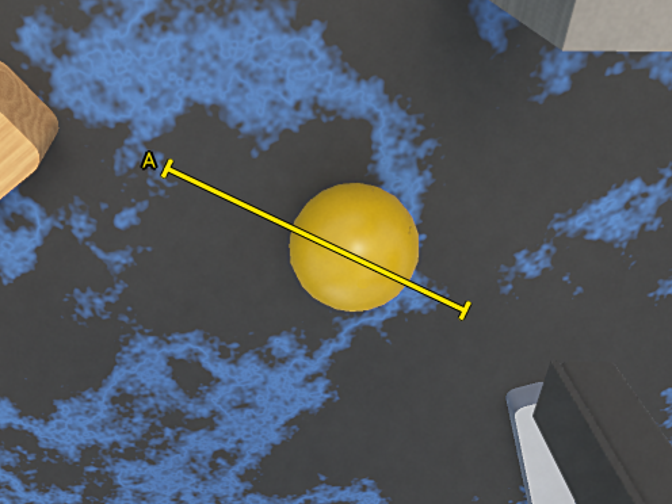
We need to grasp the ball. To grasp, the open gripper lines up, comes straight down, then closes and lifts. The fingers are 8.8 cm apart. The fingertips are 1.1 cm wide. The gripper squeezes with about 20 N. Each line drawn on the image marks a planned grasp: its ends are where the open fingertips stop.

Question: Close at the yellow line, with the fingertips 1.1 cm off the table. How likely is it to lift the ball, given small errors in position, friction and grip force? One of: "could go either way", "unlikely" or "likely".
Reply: likely
